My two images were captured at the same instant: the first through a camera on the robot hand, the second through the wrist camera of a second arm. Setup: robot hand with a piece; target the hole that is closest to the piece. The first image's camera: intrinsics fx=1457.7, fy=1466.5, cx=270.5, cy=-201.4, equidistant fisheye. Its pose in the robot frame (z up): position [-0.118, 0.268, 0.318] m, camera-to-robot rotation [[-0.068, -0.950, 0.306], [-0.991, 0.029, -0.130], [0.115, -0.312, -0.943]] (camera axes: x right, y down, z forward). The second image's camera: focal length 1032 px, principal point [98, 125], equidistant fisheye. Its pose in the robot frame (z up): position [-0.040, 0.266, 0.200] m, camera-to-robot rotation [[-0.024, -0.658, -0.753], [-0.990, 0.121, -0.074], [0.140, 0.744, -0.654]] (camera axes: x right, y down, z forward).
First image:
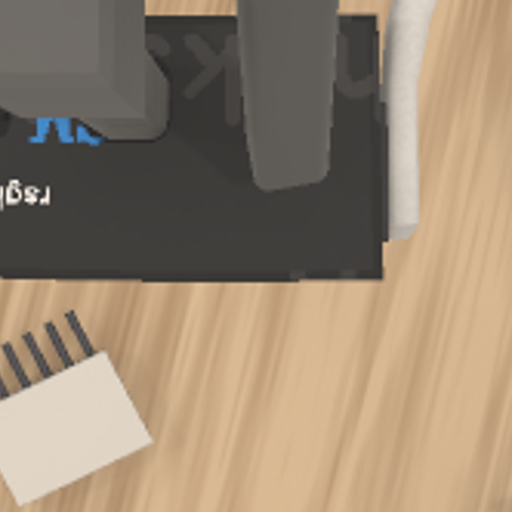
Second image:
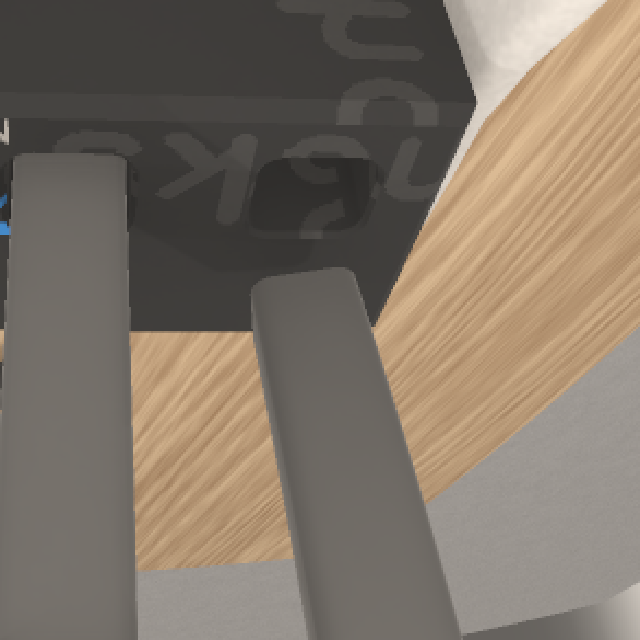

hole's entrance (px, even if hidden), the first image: [287, 98]
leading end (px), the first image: [286, 151]
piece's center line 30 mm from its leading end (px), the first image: [285, 35]
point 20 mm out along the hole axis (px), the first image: [286, 75]
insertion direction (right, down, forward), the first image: [0.02, 0.31, 0.95]
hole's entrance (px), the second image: [313, 200]
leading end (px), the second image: [303, 311]
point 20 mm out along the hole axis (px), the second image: [351, 452]
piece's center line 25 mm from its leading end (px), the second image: [372, 596]
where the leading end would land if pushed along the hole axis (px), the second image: [295, 249]
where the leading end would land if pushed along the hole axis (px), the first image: [287, 155]

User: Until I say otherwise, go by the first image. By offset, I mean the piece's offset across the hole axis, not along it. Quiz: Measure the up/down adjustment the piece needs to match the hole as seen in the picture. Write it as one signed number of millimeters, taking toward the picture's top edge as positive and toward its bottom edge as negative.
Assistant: +6 mm

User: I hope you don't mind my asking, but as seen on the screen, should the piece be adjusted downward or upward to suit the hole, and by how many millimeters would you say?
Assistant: Upward, 6 mm

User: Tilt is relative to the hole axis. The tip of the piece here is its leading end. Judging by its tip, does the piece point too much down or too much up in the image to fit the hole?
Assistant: down

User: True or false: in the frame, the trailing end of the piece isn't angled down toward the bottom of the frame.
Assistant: True

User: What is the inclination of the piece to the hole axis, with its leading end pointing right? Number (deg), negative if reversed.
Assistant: 0

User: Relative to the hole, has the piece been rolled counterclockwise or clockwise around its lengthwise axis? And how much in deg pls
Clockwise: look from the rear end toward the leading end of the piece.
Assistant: counterclockwise, 10°

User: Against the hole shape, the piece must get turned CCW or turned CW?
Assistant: CW

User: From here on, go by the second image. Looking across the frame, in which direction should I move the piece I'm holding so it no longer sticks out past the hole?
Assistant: To the right.

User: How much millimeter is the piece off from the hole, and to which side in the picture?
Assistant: 2 mm to the left
